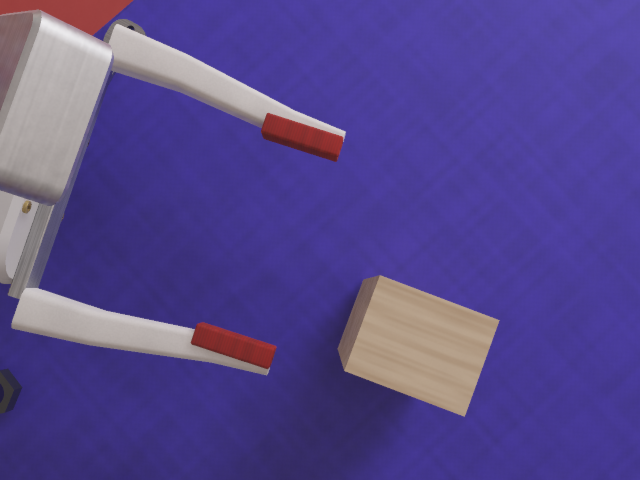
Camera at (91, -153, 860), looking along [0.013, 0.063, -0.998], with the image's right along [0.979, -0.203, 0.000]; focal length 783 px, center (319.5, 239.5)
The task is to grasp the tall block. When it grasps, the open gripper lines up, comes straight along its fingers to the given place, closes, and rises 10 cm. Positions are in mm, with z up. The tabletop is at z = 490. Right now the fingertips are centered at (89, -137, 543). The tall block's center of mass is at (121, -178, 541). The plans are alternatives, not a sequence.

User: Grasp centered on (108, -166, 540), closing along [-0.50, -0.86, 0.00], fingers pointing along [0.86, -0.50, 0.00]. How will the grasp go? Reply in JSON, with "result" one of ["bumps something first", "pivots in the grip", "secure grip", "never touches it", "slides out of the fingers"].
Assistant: {"result": "secure grip"}

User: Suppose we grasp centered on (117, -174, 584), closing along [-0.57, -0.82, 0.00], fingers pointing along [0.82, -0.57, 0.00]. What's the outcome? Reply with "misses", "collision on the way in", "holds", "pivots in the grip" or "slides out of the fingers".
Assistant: holds
